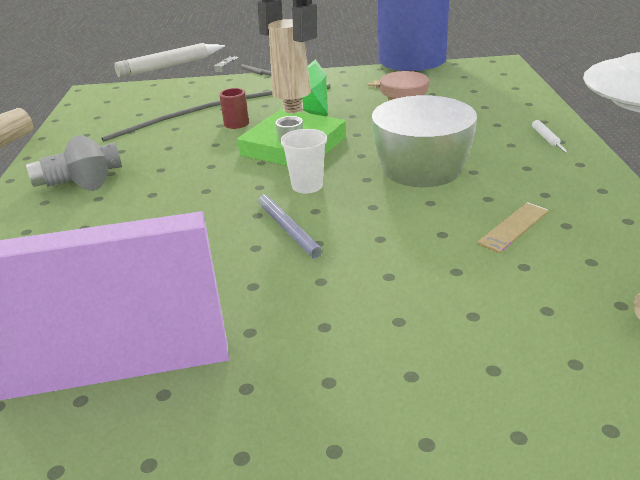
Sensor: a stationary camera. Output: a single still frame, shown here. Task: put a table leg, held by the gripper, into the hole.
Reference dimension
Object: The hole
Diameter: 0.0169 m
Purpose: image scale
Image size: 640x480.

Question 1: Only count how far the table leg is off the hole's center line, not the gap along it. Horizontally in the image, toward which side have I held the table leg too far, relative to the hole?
The right.
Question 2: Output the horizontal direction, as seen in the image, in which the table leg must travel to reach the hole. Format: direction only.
left
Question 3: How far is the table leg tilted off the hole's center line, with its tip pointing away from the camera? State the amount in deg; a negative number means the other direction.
-1
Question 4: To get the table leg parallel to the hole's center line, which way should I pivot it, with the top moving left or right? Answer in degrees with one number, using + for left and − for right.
-1
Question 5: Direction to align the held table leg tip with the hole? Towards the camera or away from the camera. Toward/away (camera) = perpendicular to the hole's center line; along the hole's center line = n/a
away
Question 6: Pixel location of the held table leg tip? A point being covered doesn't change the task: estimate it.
(293, 110)
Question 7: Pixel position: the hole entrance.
(289, 121)
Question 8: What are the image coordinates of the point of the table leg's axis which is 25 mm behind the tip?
(290, 79)
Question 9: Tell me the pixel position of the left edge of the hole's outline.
(279, 122)
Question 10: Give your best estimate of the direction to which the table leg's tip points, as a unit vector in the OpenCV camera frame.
[0.07, 0.84, 0.55]
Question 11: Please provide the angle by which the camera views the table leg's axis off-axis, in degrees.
69
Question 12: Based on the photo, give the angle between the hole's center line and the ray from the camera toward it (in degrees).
67
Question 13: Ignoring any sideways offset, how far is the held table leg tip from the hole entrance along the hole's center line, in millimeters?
17.6 mm
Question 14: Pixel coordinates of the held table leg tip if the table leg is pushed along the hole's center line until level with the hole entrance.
(295, 130)
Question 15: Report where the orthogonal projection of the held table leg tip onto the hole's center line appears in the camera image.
(287, 101)
